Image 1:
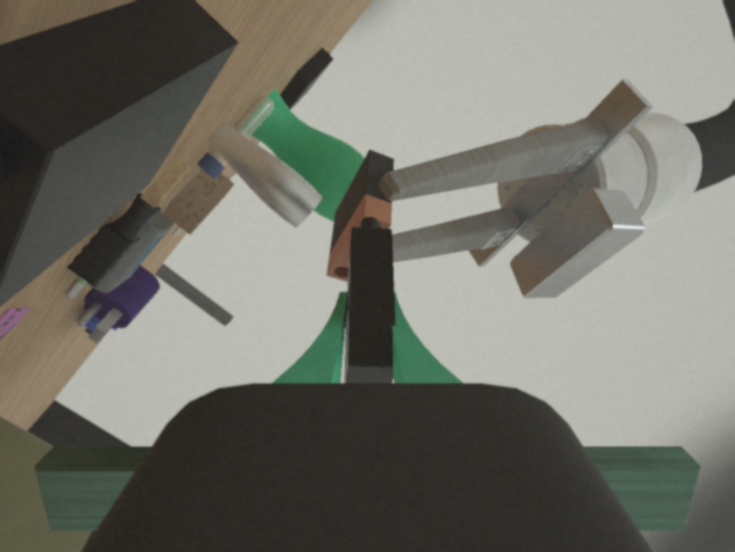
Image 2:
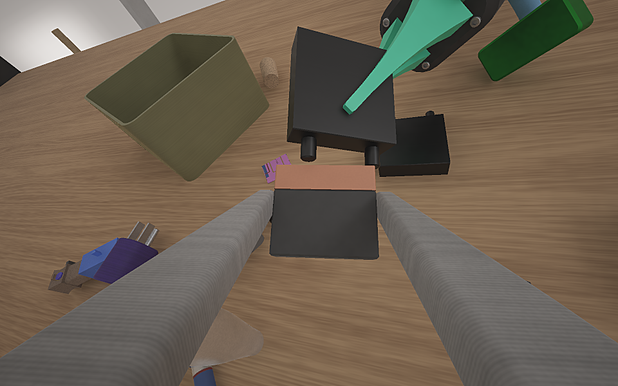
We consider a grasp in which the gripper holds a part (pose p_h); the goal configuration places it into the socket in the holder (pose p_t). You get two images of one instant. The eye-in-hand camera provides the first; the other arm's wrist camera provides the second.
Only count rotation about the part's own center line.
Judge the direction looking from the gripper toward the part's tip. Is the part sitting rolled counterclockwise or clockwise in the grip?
clockwise

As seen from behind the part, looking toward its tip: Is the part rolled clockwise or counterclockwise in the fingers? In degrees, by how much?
clockwise, 4°

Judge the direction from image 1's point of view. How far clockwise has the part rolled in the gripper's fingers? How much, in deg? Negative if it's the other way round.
4

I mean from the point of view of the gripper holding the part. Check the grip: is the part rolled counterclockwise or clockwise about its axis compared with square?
clockwise
